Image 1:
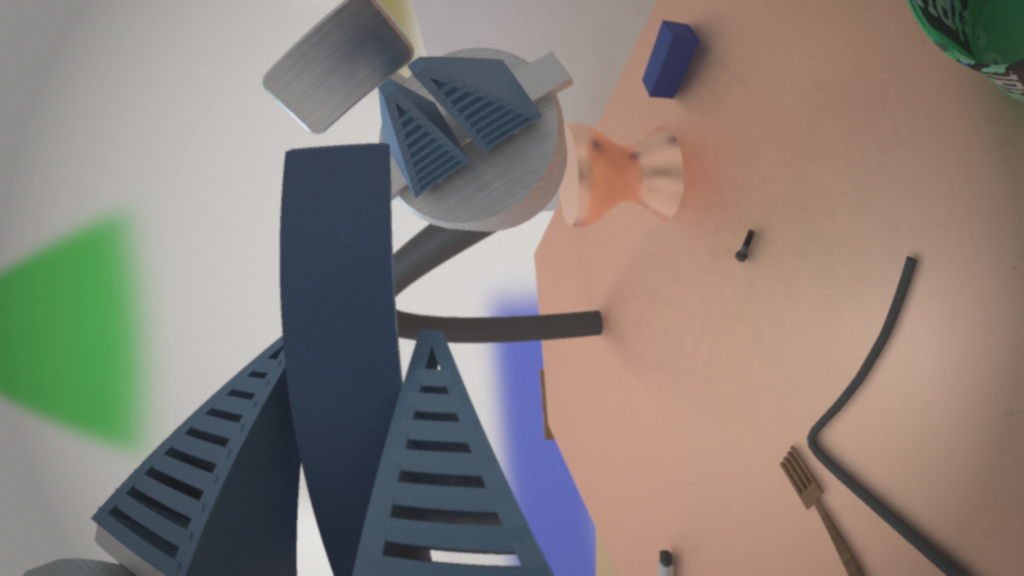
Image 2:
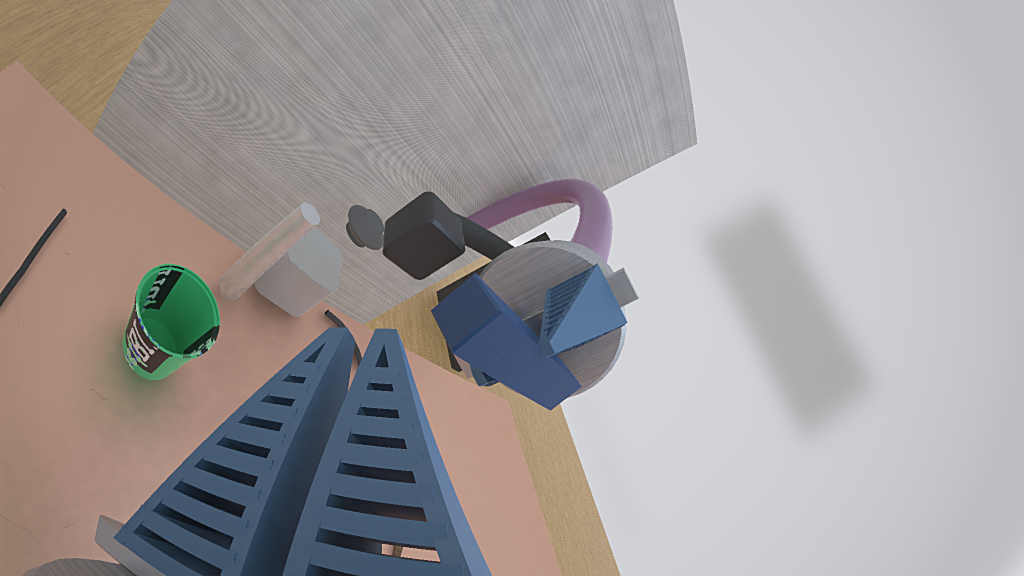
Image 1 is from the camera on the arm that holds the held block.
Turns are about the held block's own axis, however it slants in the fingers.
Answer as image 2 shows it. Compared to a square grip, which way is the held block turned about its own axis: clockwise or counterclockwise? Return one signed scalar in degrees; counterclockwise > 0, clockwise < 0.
18.2
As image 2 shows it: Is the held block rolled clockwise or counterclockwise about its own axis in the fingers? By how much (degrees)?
Counterclockwise, 18.2°
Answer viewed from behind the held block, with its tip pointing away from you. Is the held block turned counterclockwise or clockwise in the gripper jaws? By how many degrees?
Clockwise, 18.2°
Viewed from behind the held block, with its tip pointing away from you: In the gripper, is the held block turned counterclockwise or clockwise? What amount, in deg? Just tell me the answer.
Clockwise, 18.2°
